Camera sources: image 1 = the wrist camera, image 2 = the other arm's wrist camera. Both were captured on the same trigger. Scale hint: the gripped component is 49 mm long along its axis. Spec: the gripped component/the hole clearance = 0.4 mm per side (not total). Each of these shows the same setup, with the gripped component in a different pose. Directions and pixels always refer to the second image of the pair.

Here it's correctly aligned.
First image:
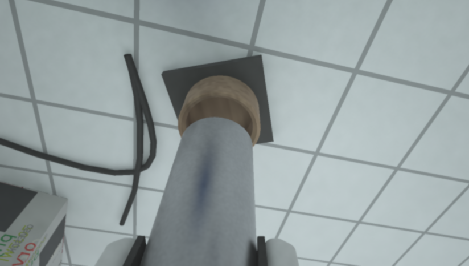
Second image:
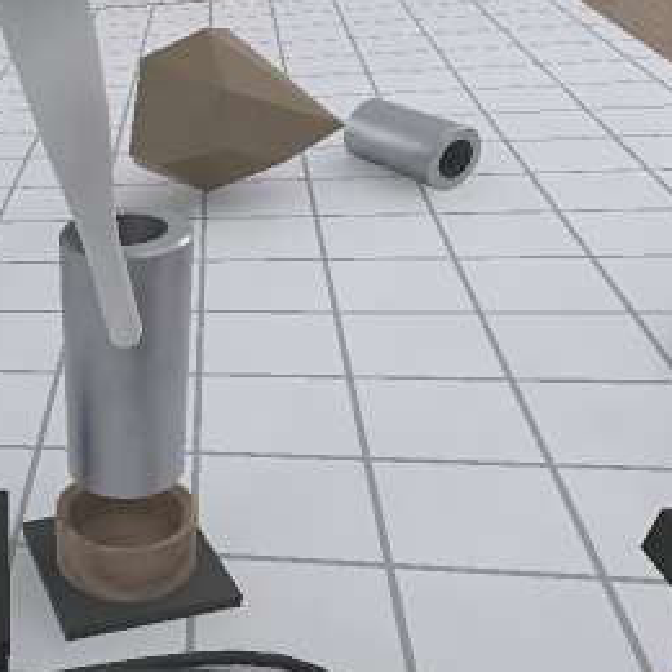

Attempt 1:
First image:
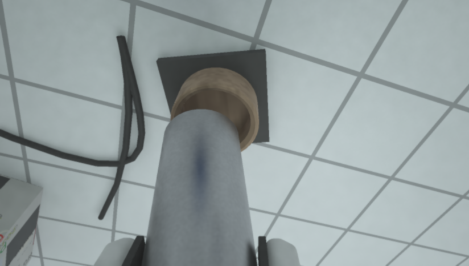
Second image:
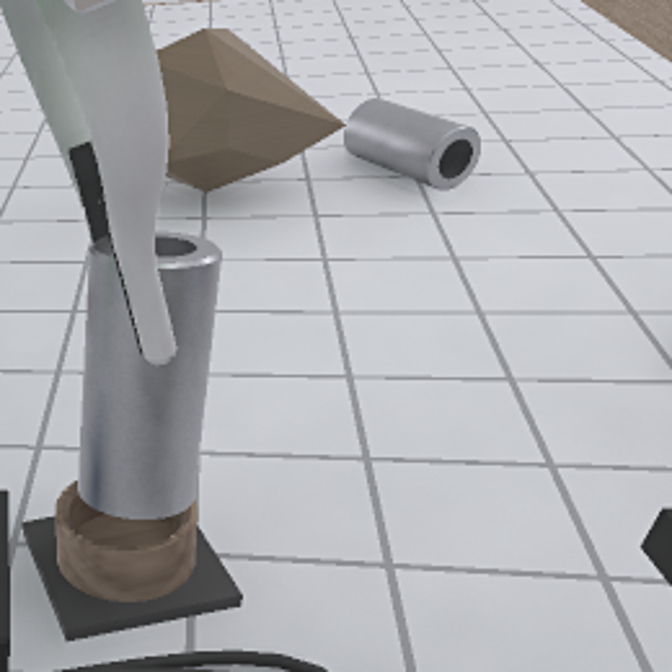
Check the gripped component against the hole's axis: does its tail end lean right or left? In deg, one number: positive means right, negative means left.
4
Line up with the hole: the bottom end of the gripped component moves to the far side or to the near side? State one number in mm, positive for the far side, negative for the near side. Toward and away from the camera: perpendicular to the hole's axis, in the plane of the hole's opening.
3.1
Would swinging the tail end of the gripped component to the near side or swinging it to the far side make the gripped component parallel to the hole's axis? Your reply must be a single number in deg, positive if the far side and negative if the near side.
-8
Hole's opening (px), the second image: [125, 507]
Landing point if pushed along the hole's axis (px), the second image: [135, 516]
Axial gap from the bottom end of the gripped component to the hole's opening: 6.4 mm

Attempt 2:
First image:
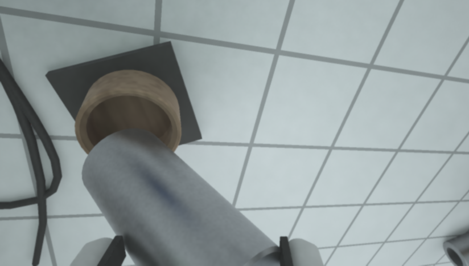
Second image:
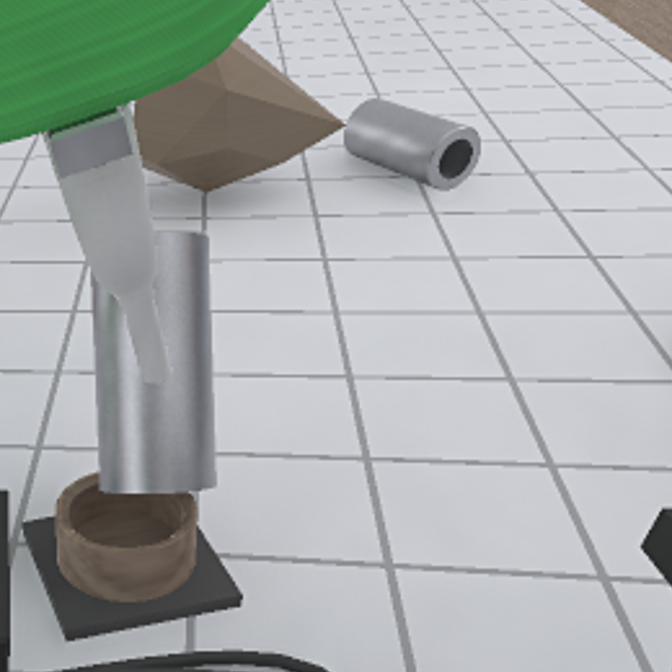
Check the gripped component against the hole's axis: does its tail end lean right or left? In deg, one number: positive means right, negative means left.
-3
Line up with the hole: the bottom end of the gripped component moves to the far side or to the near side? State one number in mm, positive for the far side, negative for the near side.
1.2
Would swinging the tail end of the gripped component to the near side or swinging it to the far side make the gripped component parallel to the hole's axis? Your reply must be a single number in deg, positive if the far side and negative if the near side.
-30
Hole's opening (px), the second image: [125, 507]
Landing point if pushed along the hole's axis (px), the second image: [157, 510]
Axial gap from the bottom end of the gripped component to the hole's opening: 5.8 mm

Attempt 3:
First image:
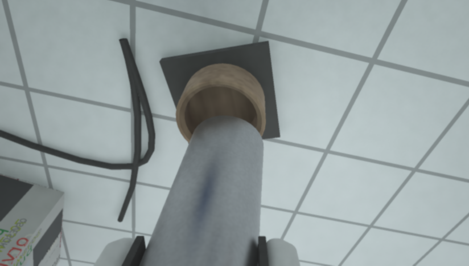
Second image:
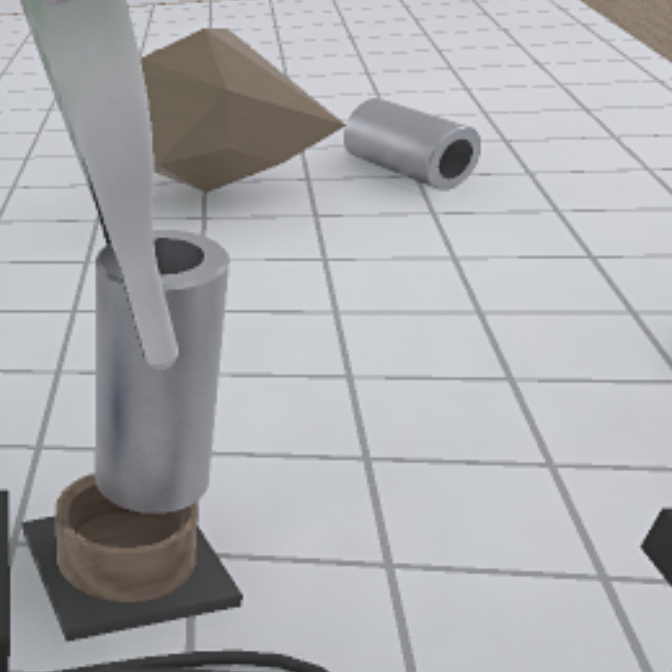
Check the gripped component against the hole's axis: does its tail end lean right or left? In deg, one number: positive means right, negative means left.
1
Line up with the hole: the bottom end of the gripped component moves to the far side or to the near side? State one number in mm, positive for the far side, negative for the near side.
-3.4
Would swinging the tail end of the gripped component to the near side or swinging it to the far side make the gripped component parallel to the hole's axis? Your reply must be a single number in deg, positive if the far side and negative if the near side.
3
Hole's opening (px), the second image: [125, 507]
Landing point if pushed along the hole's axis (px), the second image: [151, 497]
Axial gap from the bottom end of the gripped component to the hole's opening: 5.1 mm

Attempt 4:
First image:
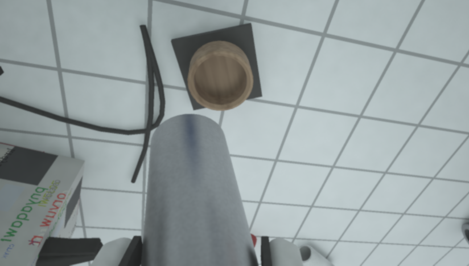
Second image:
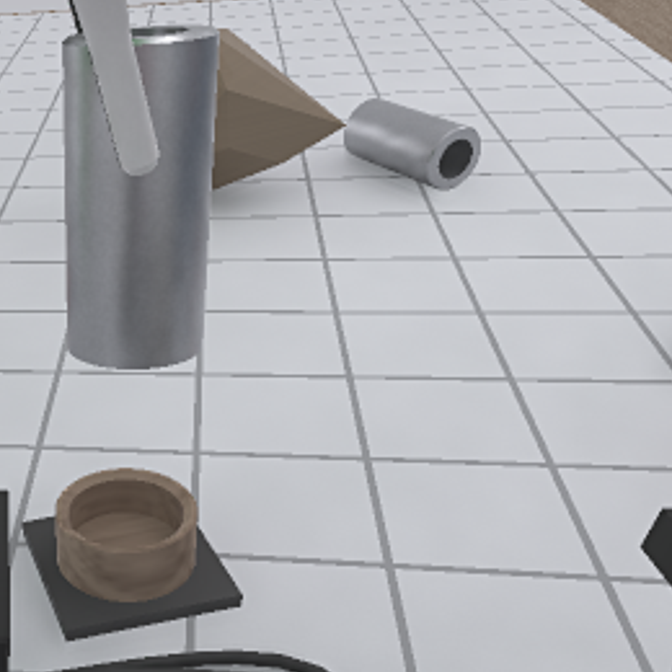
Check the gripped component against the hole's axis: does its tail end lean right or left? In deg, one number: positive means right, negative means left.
1
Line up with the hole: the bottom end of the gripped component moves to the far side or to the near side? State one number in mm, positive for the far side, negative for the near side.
10.9
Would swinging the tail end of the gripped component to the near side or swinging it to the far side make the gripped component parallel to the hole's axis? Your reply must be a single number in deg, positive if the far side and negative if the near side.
-7
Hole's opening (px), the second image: [125, 507]
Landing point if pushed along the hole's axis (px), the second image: [132, 540]
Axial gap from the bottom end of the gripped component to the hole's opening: 42.9 mm
